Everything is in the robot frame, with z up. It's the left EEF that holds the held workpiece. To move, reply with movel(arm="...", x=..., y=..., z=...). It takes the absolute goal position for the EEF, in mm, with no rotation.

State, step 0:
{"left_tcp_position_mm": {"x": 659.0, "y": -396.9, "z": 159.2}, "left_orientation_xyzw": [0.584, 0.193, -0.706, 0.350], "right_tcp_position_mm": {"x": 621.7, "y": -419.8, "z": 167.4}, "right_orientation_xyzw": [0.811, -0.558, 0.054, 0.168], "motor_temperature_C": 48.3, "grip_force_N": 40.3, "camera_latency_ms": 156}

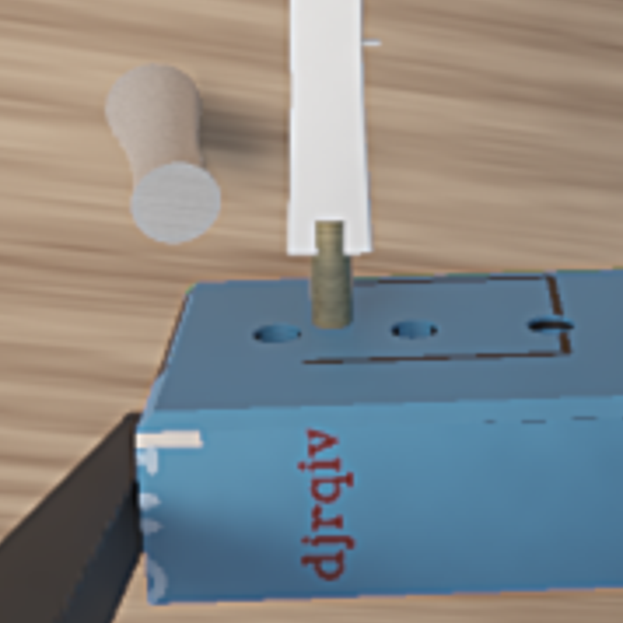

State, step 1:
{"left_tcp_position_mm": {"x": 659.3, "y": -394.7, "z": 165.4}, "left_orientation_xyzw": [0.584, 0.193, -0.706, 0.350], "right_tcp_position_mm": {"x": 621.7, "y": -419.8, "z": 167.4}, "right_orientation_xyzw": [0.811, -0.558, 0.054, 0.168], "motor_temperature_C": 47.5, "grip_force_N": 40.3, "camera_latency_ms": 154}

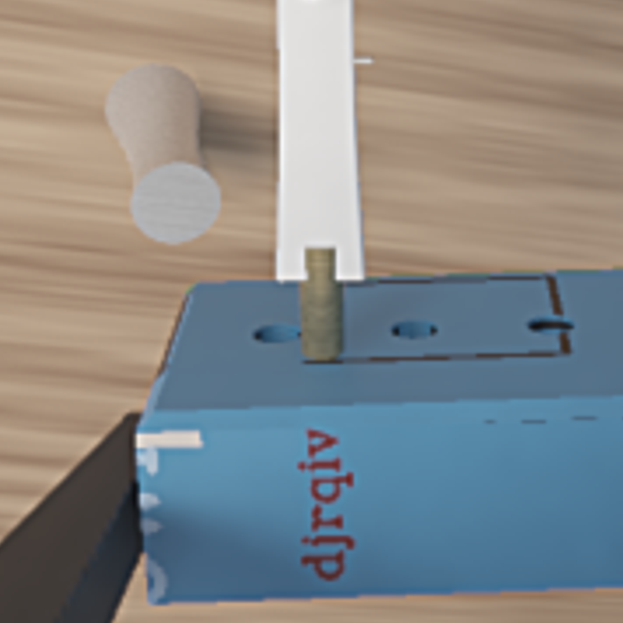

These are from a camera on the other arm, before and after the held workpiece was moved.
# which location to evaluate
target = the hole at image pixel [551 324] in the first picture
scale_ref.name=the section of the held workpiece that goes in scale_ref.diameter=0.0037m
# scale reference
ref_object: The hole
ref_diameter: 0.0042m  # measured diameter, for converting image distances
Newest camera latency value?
154 ms
